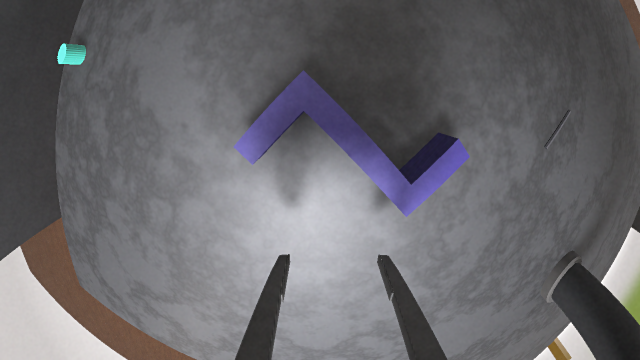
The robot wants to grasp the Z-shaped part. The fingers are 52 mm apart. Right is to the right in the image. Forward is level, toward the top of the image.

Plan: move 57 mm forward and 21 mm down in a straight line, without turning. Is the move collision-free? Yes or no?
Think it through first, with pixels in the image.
Path of the gripper's tip: [334, 259] to [335, 154]
Height above the table: 39 mm to 18 mm
After 36 mm, a finger hits the Z-shaped part at [386, 195].
Answer: No
